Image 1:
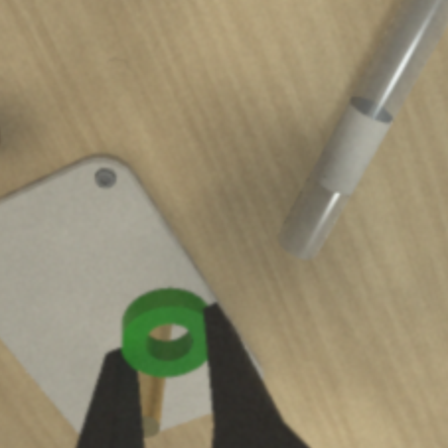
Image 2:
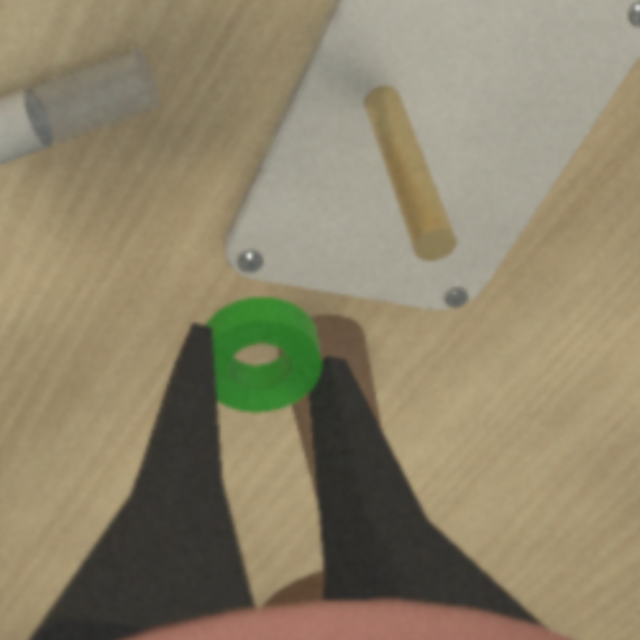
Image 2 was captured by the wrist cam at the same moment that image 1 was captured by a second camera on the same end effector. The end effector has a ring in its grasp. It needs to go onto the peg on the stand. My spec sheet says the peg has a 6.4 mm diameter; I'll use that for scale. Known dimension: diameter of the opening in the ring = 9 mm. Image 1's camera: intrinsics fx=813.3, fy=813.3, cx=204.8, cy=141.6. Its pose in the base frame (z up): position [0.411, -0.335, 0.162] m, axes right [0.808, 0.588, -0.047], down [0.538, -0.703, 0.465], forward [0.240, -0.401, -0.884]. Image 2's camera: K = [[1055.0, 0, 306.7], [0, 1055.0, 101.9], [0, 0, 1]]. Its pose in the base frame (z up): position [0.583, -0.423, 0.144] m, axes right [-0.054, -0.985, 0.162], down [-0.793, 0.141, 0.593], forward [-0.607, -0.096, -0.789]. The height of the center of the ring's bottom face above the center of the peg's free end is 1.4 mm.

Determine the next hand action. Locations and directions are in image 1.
Tilt the ring's tail end 8° left, pivoting on its leading end. Move the ring 1.6 mm left and 29.9 mm away from the camera. Then push it straight on.
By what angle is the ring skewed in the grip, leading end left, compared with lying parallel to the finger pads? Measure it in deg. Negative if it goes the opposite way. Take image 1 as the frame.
0
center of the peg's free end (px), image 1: (144, 426)
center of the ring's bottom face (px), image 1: (167, 322)
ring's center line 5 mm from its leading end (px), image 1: (168, 340)
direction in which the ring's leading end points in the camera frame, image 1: [-0.10, -0.49, 0.87]
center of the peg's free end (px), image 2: (435, 245)
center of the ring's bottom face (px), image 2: (258, 341)
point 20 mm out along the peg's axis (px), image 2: (475, 353)
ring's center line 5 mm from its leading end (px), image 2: (260, 365)
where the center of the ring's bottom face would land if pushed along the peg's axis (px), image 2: (257, 334)
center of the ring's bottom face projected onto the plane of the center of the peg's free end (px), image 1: (167, 317)
